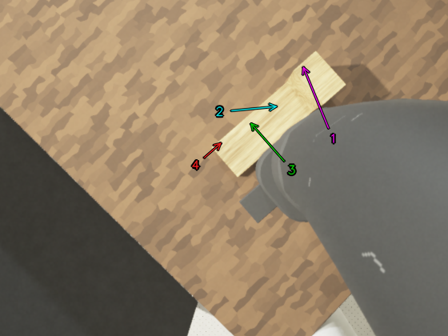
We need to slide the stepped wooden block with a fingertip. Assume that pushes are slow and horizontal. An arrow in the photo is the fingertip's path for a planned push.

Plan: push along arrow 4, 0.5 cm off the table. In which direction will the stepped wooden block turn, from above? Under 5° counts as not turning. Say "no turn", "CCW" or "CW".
no turn
